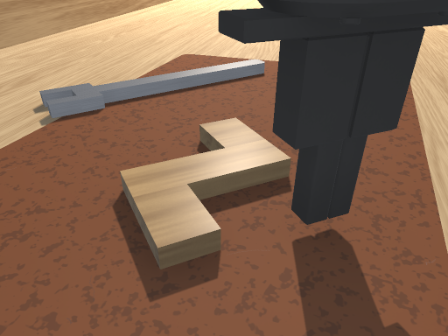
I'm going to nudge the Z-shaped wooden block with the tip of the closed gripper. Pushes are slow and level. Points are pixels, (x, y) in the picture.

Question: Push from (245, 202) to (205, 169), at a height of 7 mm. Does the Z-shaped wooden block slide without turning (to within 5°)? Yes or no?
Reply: Yes

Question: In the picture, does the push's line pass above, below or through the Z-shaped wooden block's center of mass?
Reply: Through it

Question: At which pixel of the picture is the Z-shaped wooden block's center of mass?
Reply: (207, 173)

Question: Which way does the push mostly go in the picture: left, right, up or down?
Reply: left
